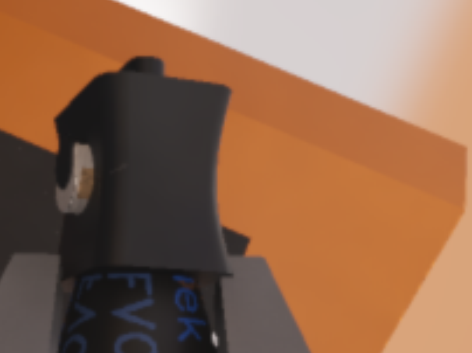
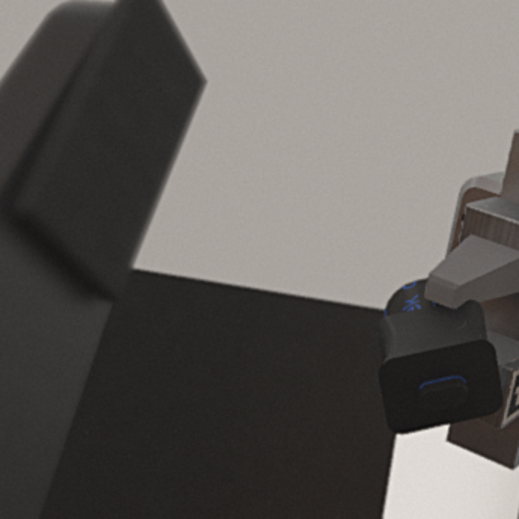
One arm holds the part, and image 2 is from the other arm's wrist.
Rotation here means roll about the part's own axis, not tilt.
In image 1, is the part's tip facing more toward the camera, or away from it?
Away

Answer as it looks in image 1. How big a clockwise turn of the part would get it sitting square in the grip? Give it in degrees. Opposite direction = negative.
-20

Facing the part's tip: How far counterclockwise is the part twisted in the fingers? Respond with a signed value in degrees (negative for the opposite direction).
20

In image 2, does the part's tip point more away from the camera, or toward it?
Toward
